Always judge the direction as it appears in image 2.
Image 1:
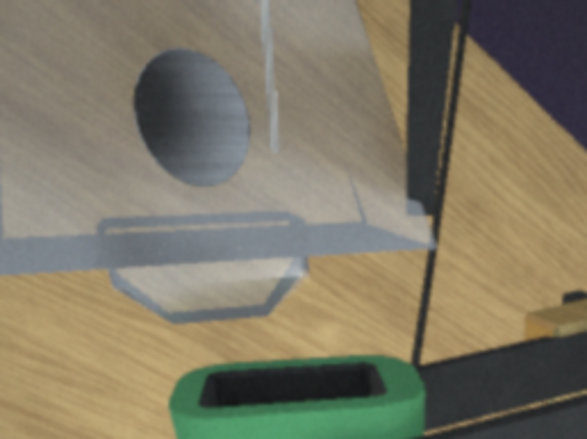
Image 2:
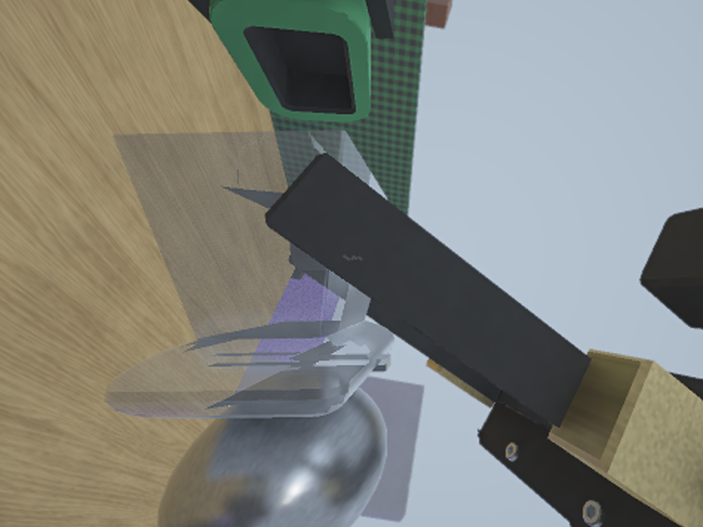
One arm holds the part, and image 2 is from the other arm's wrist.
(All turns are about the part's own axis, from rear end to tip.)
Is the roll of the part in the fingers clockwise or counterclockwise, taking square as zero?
Counterclockwise

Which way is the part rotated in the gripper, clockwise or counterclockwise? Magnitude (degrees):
Counterclockwise, 20.3°
